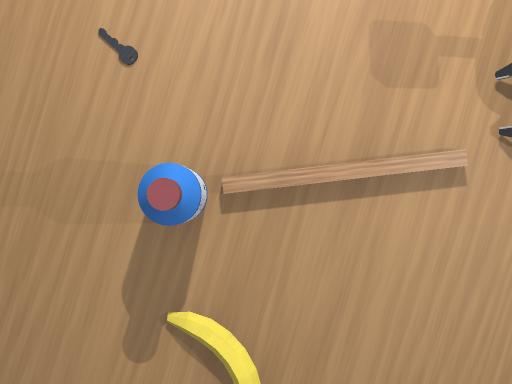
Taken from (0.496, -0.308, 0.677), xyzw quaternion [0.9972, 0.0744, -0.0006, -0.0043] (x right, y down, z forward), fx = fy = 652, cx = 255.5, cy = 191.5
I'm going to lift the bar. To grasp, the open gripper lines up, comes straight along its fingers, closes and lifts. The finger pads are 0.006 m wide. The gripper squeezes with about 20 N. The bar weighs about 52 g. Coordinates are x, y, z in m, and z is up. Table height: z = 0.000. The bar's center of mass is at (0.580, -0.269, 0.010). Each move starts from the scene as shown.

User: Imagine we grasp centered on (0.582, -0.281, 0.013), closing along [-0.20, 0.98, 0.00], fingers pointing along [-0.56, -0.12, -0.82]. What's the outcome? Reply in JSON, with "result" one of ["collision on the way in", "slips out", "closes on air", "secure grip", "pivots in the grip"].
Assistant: {"result": "secure grip"}

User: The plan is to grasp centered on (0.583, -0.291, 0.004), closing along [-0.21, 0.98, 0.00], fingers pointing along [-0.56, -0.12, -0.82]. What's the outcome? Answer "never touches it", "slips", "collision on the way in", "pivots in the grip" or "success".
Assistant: collision on the way in

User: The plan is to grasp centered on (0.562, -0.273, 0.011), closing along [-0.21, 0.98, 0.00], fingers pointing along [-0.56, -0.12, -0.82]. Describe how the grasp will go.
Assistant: It's held firmly, and lifts cleanly.

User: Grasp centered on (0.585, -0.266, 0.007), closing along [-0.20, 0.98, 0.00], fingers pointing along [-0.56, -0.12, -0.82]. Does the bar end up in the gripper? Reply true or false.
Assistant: true

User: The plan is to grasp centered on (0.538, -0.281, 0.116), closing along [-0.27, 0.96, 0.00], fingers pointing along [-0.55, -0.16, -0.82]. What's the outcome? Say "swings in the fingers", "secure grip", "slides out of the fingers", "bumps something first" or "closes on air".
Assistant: closes on air

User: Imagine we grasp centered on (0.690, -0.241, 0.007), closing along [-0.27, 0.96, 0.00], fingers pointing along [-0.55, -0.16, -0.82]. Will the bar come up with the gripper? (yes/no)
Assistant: yes

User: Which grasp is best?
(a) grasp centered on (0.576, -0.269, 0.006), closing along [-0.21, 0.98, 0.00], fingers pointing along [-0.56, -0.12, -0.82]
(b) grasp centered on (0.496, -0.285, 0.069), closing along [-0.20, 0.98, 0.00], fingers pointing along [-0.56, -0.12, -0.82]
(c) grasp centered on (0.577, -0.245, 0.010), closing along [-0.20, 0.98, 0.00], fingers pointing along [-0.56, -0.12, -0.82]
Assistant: (a)

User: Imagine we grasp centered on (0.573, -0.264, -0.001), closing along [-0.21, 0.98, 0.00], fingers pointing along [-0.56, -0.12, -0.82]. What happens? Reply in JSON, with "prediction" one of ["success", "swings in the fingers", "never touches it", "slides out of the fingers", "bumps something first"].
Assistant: {"prediction": "bumps something first"}
